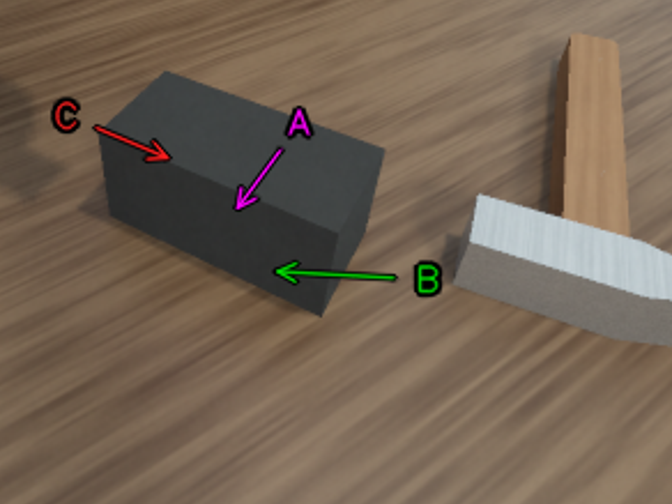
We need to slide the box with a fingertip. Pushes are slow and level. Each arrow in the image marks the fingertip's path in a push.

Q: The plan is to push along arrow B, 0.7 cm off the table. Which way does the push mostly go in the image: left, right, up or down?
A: left

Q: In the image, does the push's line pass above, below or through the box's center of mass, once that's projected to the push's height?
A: Below it

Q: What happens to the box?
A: It slides, and turns clockwise by about 15° (seen from above).
